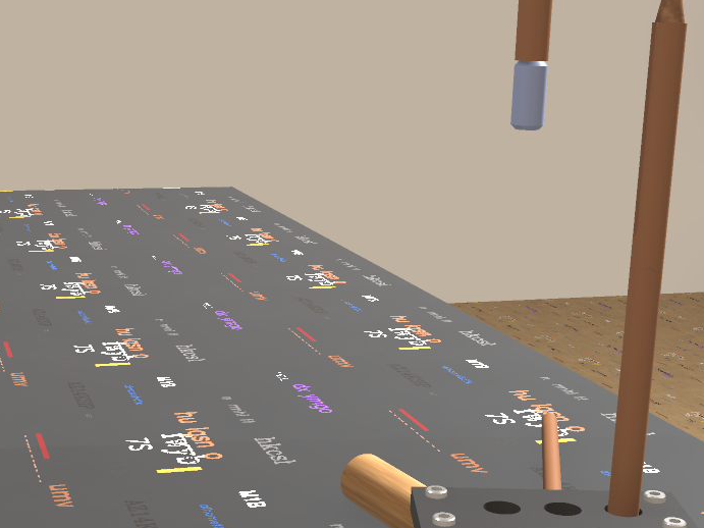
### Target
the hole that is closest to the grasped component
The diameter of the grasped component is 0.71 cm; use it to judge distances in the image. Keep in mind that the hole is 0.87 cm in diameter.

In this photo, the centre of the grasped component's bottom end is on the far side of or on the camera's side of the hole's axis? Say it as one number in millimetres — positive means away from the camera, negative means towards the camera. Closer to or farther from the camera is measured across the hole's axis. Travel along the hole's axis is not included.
4.0
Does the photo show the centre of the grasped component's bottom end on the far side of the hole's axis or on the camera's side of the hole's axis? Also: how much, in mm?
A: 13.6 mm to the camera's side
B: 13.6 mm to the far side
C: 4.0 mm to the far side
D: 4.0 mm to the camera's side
C
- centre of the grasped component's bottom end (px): x=526, y=129
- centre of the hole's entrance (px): x=501, y=507
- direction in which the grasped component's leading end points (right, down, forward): [-0.02, 0.96, 0.28]
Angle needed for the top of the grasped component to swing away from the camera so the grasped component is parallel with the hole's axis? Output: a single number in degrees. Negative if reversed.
0
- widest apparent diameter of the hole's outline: 38 px
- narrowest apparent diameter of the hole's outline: 13 px
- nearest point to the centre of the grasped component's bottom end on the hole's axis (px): x=527, y=130
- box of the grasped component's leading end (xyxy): [514, 128, 538, 130]
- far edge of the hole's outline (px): x=502, y=501
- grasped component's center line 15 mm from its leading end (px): x=531, y=58
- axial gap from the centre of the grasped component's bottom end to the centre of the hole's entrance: 86.6 mm
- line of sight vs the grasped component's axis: 85°
